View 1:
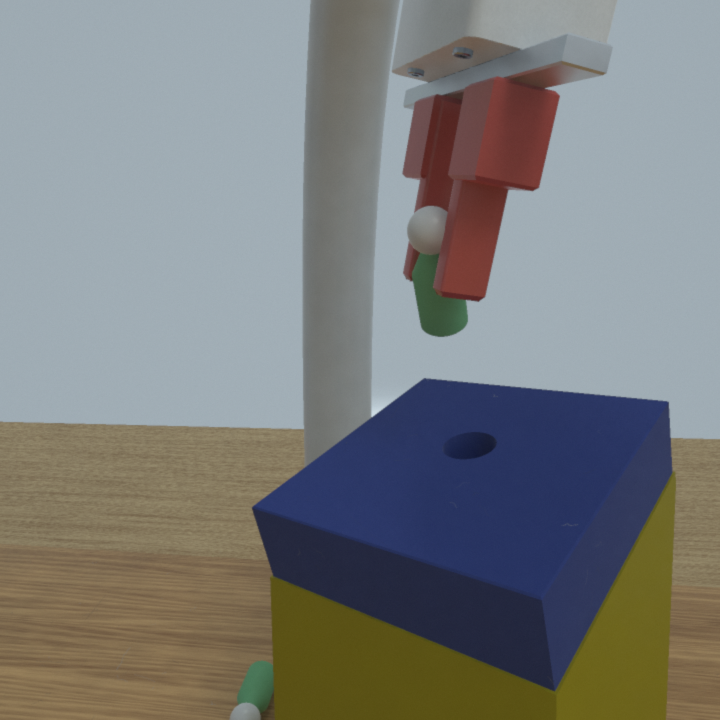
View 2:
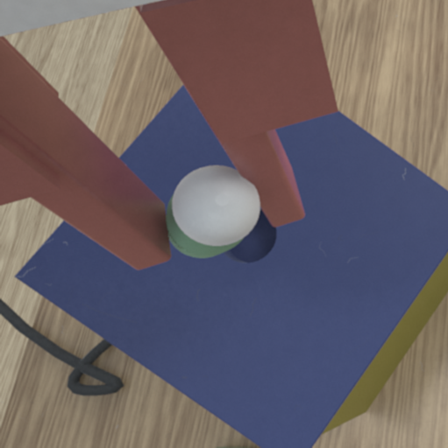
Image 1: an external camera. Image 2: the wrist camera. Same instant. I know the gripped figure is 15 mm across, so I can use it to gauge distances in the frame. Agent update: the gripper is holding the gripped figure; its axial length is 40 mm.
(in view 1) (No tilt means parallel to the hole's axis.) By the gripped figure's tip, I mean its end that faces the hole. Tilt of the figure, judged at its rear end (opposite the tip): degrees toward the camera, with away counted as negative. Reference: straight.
21°
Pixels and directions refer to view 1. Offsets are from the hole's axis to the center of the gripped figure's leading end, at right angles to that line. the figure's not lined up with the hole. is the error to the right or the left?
to the left
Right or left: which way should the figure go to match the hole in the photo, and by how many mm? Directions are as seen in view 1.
Right, 1.1 mm
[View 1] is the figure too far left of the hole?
yes
